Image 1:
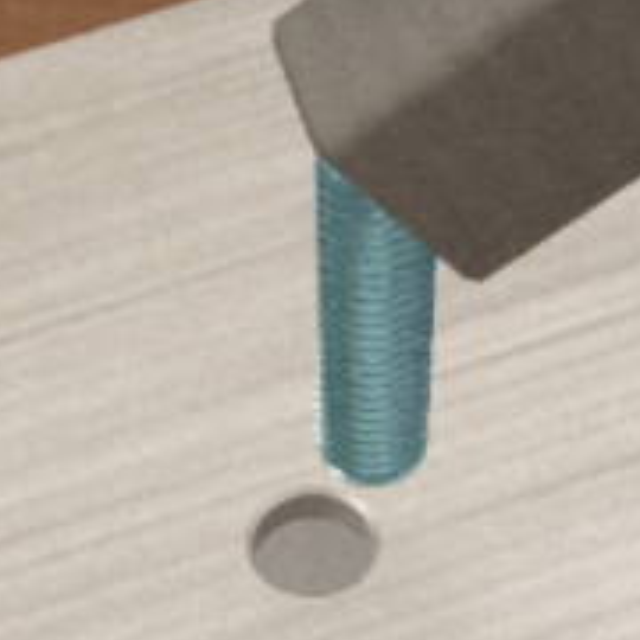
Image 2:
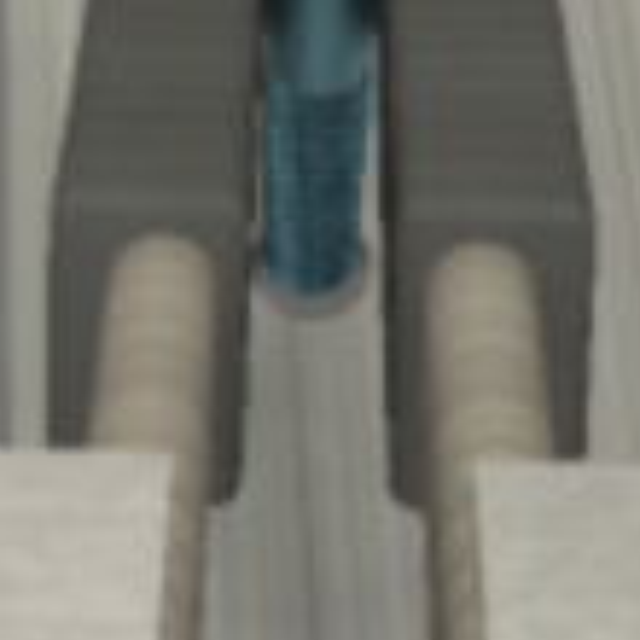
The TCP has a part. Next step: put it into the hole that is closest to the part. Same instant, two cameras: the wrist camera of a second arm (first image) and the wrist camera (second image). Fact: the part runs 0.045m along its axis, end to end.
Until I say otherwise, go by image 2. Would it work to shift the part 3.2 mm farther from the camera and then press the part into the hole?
Yes. It's already straight, so go ahead.
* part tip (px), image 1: (372, 444)
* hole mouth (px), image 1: (313, 540)
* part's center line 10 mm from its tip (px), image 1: (374, 326)
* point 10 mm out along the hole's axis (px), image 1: (311, 433)
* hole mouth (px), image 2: (312, 261)
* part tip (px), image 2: (309, 250)
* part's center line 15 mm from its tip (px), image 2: (314, 124)
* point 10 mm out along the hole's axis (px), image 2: (315, 182)
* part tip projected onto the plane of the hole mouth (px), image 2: (306, 312)
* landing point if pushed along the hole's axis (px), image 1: (370, 530)
